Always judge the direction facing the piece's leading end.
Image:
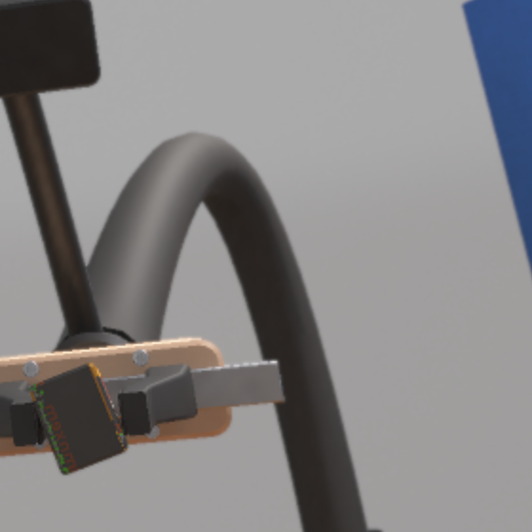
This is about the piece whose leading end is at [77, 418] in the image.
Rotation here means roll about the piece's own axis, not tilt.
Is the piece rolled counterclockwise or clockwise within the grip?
Counterclockwise
